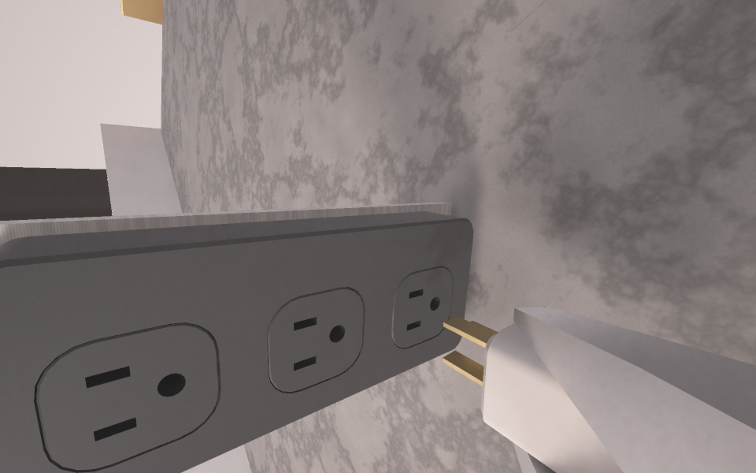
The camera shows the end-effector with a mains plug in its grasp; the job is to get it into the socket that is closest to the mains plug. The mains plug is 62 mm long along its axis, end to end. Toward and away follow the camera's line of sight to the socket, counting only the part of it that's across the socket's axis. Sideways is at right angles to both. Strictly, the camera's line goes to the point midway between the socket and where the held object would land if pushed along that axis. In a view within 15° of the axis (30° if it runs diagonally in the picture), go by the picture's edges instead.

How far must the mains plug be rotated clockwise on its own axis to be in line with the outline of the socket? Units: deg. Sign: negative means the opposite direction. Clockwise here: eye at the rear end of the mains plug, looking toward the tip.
+6

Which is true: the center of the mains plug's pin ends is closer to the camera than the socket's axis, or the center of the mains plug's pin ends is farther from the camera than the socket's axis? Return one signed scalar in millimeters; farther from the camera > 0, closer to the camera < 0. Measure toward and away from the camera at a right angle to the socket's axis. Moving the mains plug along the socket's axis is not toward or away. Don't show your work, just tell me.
-3.2

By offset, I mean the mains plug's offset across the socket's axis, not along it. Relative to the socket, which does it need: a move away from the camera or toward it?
away

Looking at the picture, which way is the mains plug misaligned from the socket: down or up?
Down

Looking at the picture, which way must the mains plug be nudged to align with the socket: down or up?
Up

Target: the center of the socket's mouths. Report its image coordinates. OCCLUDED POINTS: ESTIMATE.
(424, 306)

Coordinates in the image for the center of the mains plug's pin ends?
(458, 332)

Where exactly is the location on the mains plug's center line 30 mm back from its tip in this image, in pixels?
(550, 378)

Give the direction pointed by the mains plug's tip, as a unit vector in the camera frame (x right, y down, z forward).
[-0.61, -0.20, 0.76]

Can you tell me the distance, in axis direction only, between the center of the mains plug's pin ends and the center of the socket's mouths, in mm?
19.7 mm

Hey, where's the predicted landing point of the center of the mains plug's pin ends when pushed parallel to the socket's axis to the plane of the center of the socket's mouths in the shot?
(416, 311)

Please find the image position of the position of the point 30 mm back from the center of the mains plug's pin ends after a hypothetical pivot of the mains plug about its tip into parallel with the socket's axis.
(550, 378)
